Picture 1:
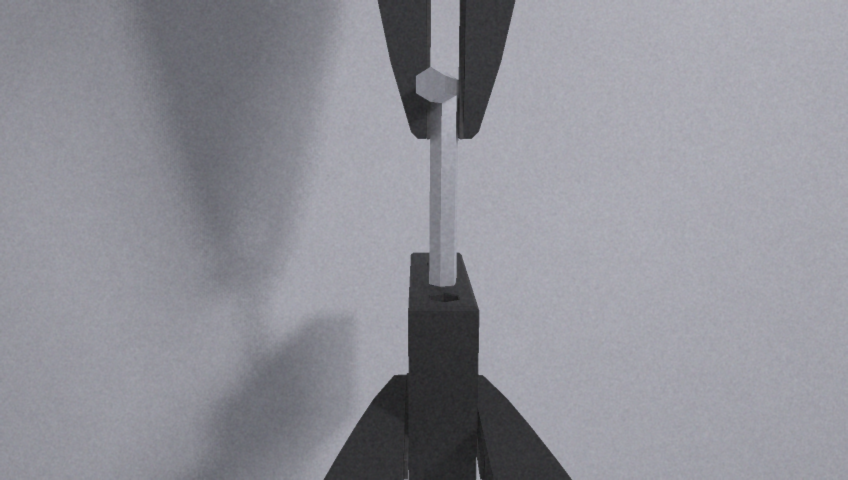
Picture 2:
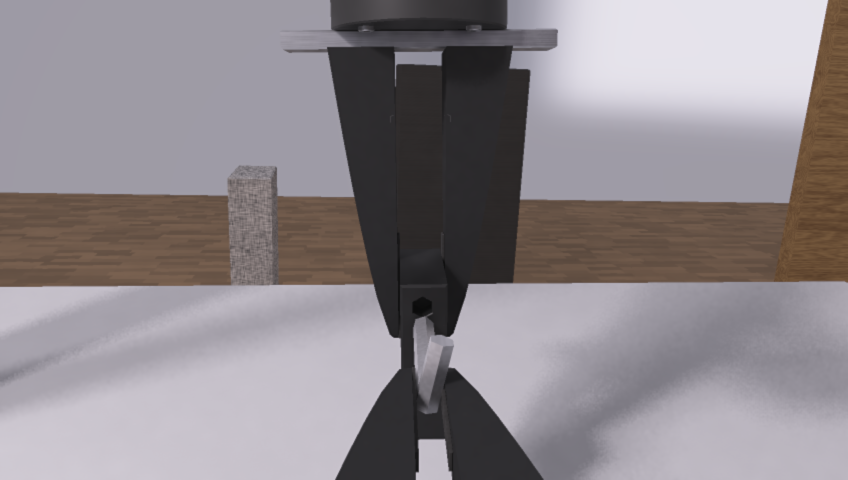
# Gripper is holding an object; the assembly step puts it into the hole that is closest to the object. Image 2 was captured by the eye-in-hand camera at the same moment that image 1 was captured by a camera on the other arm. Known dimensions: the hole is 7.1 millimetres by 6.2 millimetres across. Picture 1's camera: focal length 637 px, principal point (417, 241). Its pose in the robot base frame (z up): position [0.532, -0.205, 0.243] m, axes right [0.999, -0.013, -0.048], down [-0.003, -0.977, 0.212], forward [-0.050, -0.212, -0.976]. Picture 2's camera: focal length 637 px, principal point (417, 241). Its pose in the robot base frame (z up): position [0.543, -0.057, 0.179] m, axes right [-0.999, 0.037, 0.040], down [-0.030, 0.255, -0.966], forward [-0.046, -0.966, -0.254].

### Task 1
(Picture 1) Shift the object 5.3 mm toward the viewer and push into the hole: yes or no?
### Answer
No. Turn the object 13° anticlockwise, as seen from its rear end. Then make that move, and push it straight in.
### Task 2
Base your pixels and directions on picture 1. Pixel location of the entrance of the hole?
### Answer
(444, 297)
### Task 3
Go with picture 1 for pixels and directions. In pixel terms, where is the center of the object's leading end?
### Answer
(442, 284)
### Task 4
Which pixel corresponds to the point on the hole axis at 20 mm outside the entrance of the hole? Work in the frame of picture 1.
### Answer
(444, 207)
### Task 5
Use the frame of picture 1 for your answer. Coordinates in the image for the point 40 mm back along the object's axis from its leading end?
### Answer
(444, 106)
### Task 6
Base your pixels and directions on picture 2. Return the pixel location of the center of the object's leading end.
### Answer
(423, 325)
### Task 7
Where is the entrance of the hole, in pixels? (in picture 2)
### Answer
(422, 307)
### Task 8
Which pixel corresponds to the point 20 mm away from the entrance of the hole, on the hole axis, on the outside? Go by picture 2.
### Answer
(424, 333)
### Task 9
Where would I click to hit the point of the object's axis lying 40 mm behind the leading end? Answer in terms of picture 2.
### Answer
(427, 387)
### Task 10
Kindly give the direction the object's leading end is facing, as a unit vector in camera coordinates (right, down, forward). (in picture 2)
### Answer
[-0.02, -0.28, 0.96]
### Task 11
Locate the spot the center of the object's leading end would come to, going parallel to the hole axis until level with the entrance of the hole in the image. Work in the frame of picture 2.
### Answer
(423, 323)
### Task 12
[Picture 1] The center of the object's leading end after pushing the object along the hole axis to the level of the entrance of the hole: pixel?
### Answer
(442, 290)
